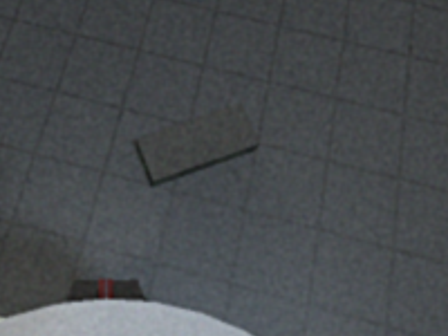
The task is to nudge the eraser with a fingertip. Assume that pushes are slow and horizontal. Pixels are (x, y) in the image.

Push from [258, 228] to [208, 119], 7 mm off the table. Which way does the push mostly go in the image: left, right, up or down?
up

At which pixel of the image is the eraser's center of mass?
[196, 145]

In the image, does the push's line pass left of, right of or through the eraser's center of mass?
Right of it

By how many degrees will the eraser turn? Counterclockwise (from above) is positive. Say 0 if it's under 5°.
36
